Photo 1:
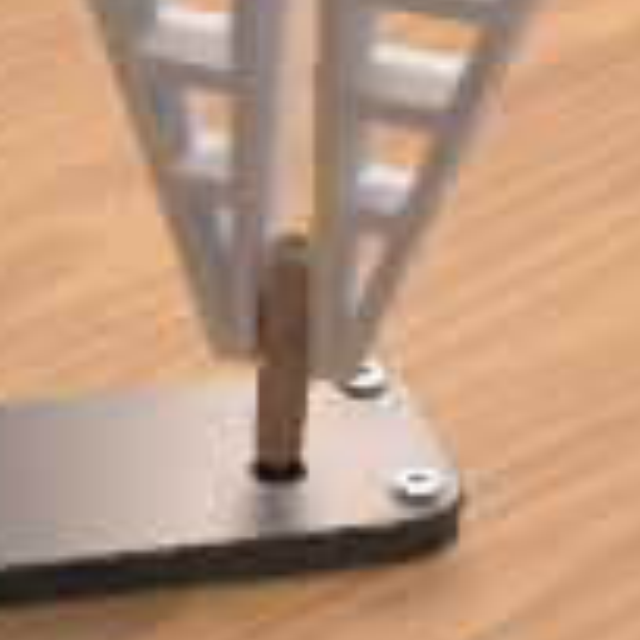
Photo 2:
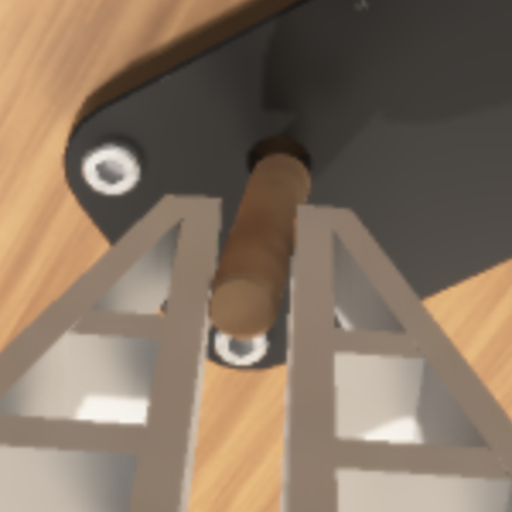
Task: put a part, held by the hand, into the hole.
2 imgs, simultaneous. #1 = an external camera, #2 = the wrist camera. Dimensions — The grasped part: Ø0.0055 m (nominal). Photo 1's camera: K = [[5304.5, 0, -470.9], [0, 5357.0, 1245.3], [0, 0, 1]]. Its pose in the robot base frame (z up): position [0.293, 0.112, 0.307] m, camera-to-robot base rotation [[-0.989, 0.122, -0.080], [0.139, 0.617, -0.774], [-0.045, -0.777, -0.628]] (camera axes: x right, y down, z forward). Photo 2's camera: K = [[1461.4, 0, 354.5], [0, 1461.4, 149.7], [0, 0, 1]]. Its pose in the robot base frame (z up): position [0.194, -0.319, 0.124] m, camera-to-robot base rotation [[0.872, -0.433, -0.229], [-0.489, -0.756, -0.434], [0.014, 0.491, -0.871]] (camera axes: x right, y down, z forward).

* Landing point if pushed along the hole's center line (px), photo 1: [277, 466]
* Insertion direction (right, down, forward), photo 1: [0.05, 0.78, 0.63]
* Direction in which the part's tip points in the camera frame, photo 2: [0.06, -0.32, 0.94]
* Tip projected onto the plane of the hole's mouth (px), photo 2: [281, 170]
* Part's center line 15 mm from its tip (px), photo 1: [287, 344]
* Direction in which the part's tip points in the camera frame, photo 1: [0.04, 0.64, 0.77]
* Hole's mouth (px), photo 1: [278, 469]
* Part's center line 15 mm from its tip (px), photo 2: [261, 242]
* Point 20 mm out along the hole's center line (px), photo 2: [270, 286]
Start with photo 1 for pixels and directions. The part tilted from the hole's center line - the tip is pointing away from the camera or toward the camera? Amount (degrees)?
11° away
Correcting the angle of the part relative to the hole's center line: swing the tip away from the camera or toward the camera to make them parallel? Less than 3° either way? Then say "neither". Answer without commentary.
Toward
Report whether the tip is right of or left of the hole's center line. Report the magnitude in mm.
0.1 mm left
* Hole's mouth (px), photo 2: [278, 164]
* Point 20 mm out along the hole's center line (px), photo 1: [286, 305]
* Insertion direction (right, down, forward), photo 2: [-0.01, -0.49, 0.87]
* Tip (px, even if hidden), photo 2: [281, 180]
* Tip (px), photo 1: [278, 450]
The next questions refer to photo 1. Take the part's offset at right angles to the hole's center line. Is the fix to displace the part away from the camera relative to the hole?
No
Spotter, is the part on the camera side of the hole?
No
